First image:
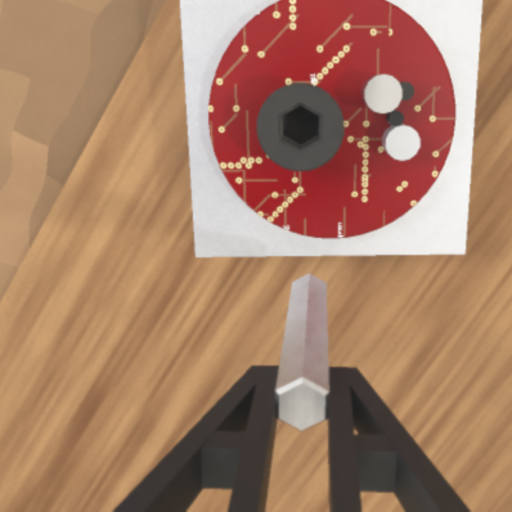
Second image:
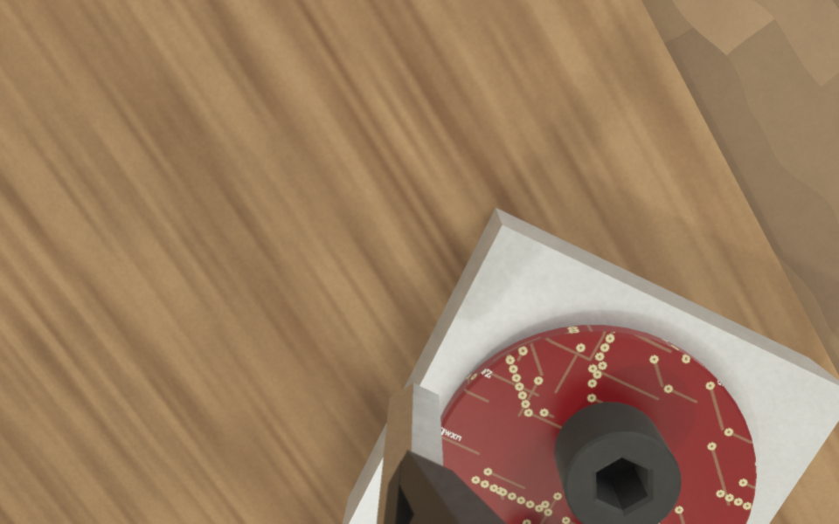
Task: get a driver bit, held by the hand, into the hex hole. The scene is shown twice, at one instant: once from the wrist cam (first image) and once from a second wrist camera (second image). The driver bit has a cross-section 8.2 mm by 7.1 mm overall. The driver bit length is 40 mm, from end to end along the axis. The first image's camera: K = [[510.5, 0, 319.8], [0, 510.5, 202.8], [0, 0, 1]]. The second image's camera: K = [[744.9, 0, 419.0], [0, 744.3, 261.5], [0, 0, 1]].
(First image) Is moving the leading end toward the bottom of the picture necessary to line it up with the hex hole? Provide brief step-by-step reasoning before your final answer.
Leading end at [309, 290], hex hole at [300, 128]
Gap along the axis ≈ 2.1 mm
Pushed straight in, it lands at [309, 287]
Its miss has a component of 158.7 px toward the bottom of the picture
Scale that way ≈ 4.71 px/mm
Offset = 158.7 / 4.71 = 33.7 mm
Final answer: No

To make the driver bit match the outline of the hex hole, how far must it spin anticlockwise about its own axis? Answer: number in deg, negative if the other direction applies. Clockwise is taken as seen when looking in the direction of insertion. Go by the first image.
1

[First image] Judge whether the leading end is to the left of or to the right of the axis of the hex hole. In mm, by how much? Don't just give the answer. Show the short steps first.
Leading end at [309, 290], hex hole at [300, 128]
Gap along the axis ≈ 2.1 mm
Pushed straight in, it lands at [309, 287]
Its miss has a component of 7.4 px to the right
Scale that way ≈ 4.86 px/mm
Offset = 7.4 / 4.86 = 1.5 mm
Final answer: Right, 1.5 mm

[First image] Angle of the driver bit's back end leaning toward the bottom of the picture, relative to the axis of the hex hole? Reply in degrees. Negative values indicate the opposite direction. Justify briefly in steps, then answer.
Leading end at [309, 290]
30 mm back along its center line: [304, 366]
If it were straight, that would be at [311, 369]
The difference has a component of 3.3 px toward the top of the picture
At about 5.89 px/mm, that's 3.3 / 5.89 = 0.6 mm
Its back end leans asin(0.6 / 30) = 1° that way, so its leading end points toward the bottom of the picture
Final answer: -1

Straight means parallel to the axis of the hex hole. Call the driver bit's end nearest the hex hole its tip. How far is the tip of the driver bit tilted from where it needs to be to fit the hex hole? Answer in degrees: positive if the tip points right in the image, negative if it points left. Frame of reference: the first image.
+2°
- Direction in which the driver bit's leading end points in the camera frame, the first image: [0.00, -0.21, 0.98]
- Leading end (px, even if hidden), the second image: [415, 408]
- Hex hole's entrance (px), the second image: [623, 486]
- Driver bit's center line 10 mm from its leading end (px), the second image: [414, 439]
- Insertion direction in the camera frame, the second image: [0.03, -0.24, 0.97]
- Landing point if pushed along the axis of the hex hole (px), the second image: [415, 402]
